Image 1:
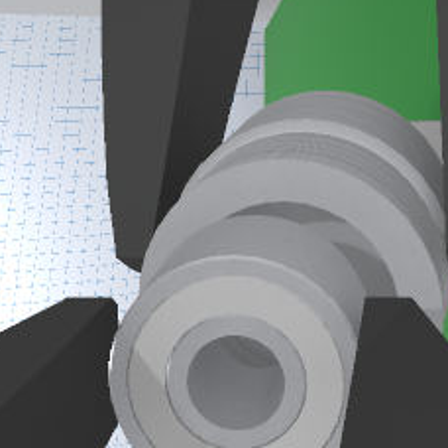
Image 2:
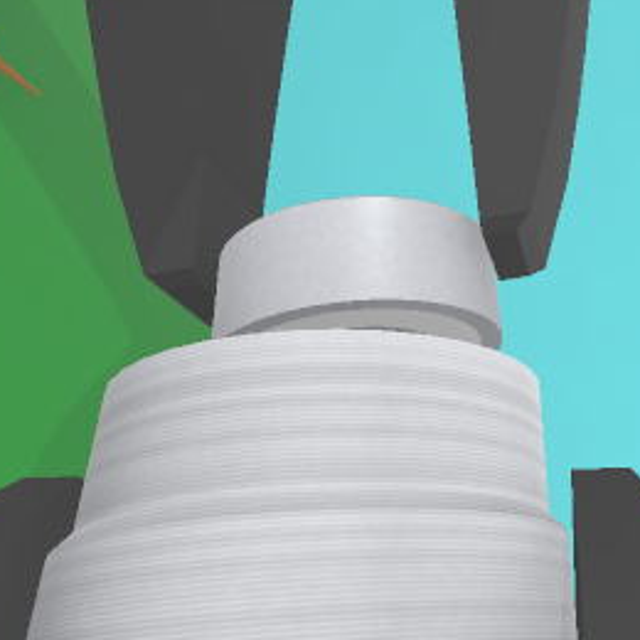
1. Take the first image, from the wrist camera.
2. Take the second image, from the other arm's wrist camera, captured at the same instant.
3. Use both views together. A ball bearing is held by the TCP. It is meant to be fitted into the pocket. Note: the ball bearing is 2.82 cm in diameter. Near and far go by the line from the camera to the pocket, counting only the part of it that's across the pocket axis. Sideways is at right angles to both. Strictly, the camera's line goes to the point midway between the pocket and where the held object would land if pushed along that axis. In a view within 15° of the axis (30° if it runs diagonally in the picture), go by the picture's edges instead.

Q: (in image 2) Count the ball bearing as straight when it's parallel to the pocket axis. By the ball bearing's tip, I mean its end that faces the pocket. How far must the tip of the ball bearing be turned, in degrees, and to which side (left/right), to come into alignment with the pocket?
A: 3 degrees, left
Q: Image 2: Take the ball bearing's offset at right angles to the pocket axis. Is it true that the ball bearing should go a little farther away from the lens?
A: Yes
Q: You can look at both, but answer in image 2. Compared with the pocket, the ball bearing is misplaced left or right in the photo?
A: Right
